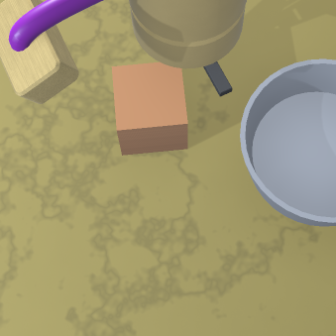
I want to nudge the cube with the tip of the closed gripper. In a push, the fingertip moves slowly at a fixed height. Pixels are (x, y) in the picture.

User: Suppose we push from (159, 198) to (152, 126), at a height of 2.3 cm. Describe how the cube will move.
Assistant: It slides along with almost no turn.
